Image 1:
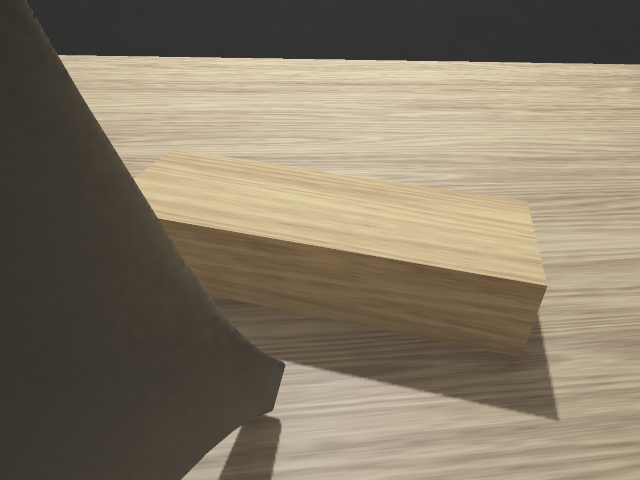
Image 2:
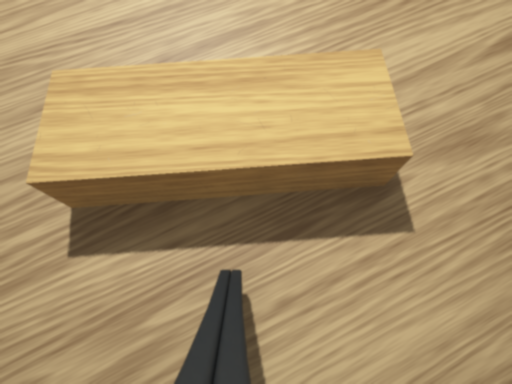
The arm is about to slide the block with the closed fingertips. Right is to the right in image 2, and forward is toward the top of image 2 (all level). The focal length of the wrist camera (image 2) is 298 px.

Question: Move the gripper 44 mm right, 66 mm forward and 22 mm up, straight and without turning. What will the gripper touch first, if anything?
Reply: The block

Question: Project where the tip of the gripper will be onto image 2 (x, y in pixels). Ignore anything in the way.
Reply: (354, 83)

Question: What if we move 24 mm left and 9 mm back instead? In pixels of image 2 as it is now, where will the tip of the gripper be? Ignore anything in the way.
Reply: (159, 309)
